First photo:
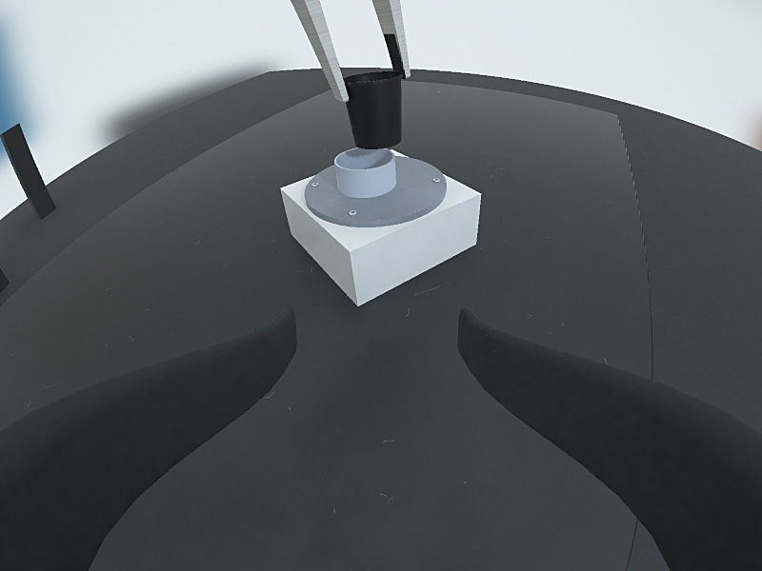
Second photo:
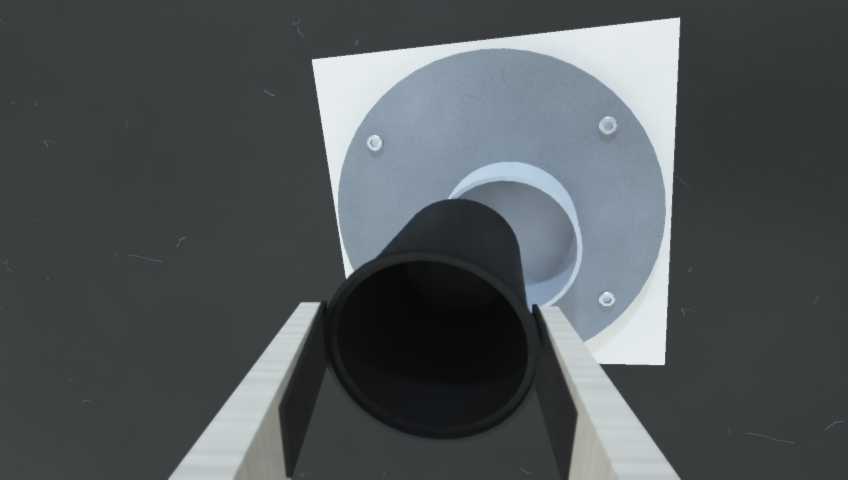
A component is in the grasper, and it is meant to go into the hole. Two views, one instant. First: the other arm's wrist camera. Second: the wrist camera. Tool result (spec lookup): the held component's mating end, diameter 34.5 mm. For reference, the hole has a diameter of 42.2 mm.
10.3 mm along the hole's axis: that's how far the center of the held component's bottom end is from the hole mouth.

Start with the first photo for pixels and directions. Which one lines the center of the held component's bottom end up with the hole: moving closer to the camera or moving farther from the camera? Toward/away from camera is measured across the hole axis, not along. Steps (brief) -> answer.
The first photo: leading end at (378, 141), hole at (364, 157)
The second photo: leading end at (458, 256), hole at (504, 249)
Let g be the gap along the axis, d the offset away from the first photo's camera, and s the offset to the right in the first photo
s ≈ 11.3 mm
In the first photo it looks 11.2 mm out along the axis: 0.92 g + 0.39 d - 0.01 s = 11.2
In the second photo it looks 4.2 mm out along the axis: 0.34 g + 0.89 d - 0.3 s = 4.2
Solving: g = 10.4 mm, d = 4.6 mm
Final answer: closer

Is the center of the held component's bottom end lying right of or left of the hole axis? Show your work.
Leading end at (378, 141), hole at (364, 157)
Gap along the axis ≈ 10.3 mm
Pushed straight in, it lands at (379, 154)
Its miss has a component of 15.3 px right
Scale that way ≈ 1.35 px/mm
Offset = 15.3 / 1.35 = 11.3 mm
Final answer: right

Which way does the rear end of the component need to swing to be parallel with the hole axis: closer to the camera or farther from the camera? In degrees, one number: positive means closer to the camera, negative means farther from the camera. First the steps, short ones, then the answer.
If it were straight, the component would be seen about 69° from end-on
It's seen about 72° from end-on
Its rear end leans 72 - 69 = 3° farther from the camera, so its leading end points closer to the camera
Final answer: 3

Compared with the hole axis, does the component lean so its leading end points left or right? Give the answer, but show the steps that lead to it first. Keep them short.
Leading end at (378, 141)
30 mm back along its center line: (373, 102)
If it were straight, that would be at (375, 102)
The difference has a component of 1.6 px left
At about 1.43 px/mm, that's 1.6 / 1.43 = 1.1 mm
Its rear end leans asin(1.1 / 30) = 2° that way, so its leading end points right
Final answer: right
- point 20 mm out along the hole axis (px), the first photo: (361, 132)
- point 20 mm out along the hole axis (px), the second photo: (499, 275)
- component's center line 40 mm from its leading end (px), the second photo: (435, 330)
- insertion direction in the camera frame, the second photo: [0.20, -0.32, 0.93]
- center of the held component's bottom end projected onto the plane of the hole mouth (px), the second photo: (463, 244)

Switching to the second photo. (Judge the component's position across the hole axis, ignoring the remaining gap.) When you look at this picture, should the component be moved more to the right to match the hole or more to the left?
right

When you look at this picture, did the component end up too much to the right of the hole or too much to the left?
left
